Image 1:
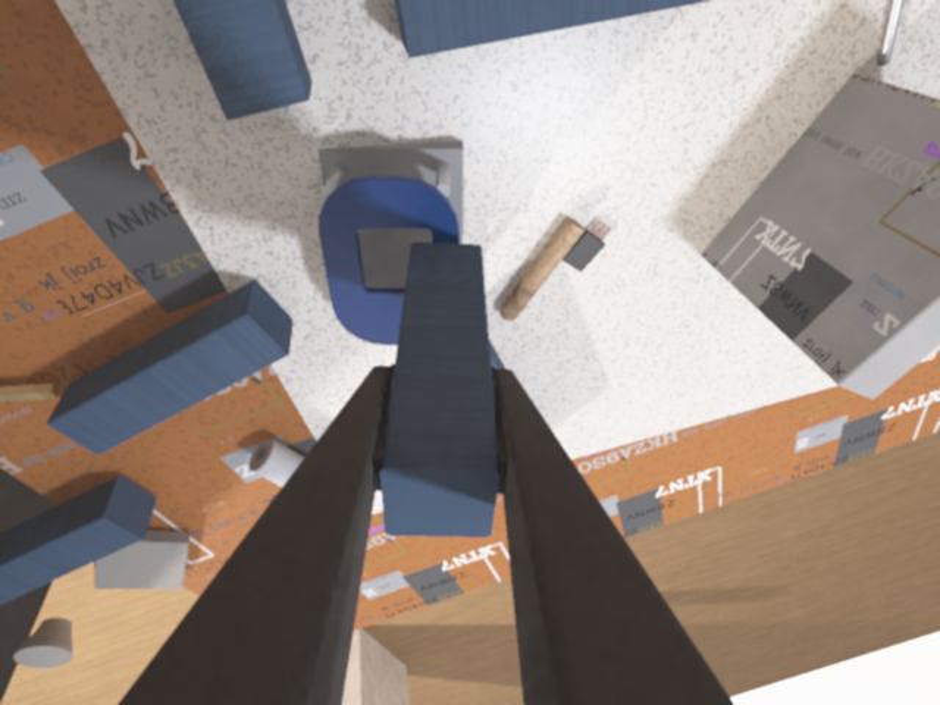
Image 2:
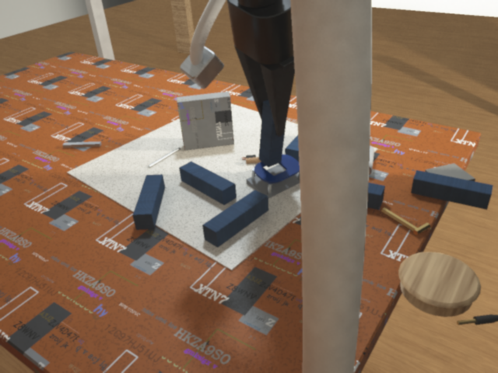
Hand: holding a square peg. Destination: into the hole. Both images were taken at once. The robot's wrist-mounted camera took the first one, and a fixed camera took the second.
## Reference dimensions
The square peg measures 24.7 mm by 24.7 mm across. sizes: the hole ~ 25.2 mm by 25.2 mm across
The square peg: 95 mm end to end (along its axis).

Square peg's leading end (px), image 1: [445, 274]
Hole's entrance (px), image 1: [396, 262]
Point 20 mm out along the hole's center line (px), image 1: [391, 294]
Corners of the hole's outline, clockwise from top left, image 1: [356, 230], [431, 230], [433, 292], [364, 292]
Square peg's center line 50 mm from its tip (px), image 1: [443, 367]
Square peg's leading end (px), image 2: [269, 160]
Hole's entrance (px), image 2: [274, 167]
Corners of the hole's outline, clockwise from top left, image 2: [262, 166], [276, 160], [287, 169], [273, 175]
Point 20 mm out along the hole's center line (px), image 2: [276, 156]
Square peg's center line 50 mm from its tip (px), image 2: [272, 131]
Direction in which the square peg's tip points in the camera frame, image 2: [-0.05, 0.75, 0.66]
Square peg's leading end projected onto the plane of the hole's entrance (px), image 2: [269, 160]
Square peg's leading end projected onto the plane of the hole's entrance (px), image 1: [445, 273]
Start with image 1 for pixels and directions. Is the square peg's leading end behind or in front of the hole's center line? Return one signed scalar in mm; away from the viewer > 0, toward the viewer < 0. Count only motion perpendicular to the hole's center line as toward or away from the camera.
2.4
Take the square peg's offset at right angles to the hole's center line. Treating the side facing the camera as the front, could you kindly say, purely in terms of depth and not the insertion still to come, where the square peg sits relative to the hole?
Behind it
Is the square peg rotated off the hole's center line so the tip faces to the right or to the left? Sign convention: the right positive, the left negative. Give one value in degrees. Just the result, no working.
0
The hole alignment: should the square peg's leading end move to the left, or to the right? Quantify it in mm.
Left, 17.7 mm
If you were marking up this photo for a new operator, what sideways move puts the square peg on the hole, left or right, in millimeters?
Left, 17.7 mm
